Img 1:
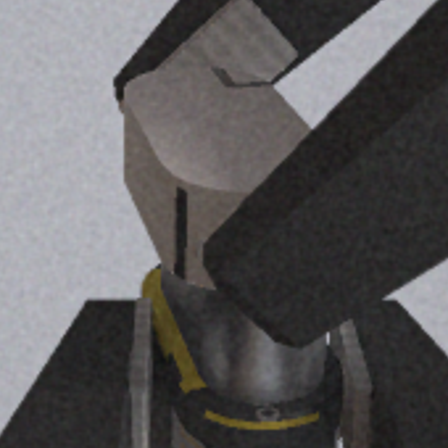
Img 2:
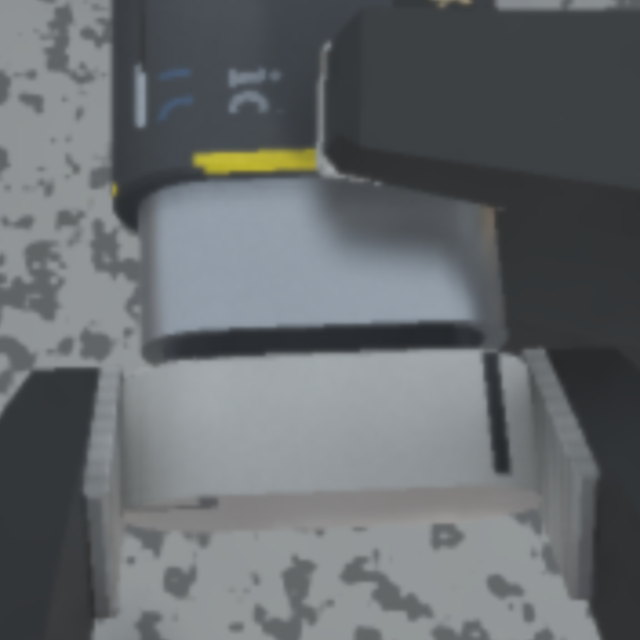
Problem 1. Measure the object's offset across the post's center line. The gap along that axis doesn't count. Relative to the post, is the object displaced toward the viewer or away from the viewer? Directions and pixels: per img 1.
Toward the viewer
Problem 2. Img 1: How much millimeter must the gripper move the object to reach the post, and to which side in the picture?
3 mm to the right
